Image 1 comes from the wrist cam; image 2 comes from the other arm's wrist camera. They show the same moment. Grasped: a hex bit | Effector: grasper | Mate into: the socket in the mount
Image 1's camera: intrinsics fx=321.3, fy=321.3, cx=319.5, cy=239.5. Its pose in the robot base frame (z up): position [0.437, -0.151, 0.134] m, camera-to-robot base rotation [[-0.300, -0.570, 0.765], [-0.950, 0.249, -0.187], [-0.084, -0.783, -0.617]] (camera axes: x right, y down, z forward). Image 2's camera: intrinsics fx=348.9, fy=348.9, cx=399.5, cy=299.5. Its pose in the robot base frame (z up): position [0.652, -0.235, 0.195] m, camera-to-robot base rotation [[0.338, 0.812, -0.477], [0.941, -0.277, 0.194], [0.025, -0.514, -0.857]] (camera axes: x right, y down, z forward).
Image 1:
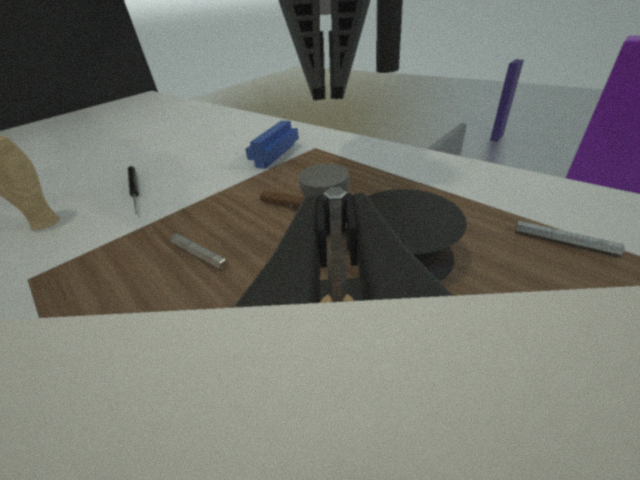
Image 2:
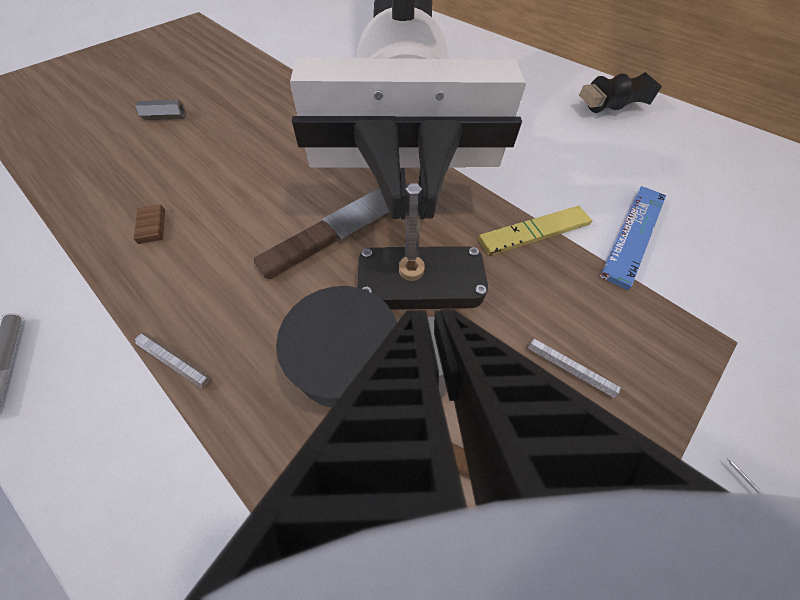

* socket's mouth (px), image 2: (411, 265)
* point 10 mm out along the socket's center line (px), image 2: (412, 255)
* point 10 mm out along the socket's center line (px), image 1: (336, 290)
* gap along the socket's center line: 8 mm
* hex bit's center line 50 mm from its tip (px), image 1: (335, 199)
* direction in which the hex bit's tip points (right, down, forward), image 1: [0.05, 0.78, 0.62]
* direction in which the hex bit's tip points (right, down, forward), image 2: [0.01, 0.51, 0.86]
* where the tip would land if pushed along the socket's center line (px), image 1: (338, 307)
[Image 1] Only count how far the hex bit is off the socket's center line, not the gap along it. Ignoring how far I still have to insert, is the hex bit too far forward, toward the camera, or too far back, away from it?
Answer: It's too far forward.
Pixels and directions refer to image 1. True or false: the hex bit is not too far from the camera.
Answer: True
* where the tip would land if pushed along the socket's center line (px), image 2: (411, 263)
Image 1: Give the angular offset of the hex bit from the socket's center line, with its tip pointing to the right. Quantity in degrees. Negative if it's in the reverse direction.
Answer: -2
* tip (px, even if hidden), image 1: (337, 295)
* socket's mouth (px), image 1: (337, 304)
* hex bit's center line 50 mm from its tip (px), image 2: (413, 192)
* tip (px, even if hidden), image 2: (411, 255)
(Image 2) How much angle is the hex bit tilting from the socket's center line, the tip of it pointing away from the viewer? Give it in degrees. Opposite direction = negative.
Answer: 0
